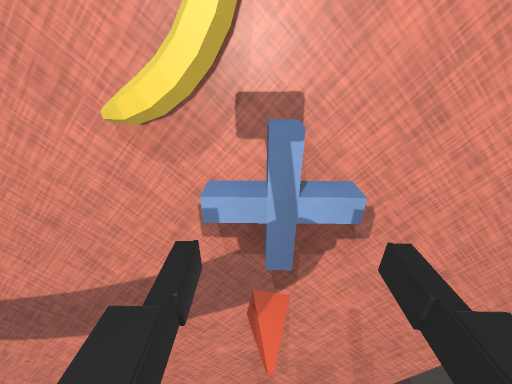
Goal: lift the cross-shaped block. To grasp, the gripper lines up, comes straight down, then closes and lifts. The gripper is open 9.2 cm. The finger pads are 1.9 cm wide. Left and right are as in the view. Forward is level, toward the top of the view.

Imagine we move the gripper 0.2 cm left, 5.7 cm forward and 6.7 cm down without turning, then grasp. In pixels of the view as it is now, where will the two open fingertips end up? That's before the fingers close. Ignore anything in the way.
(212, 116) and (352, 116)

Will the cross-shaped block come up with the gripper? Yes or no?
Yes

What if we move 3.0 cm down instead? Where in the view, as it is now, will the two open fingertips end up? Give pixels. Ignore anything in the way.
(212, 220) and (358, 221)

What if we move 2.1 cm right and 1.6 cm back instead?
(241, 276) and (412, 278)

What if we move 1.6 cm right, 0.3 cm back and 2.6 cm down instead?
(237, 228) and (385, 230)

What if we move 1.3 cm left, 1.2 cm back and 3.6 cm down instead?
(196, 229) and (332, 231)

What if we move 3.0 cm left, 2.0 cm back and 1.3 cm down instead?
(160, 262) and (312, 264)

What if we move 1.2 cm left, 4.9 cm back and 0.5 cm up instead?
(187, 322) and (343, 324)

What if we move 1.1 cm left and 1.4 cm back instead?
(184, 273) and (355, 276)

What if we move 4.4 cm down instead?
(215, 208) and (350, 210)
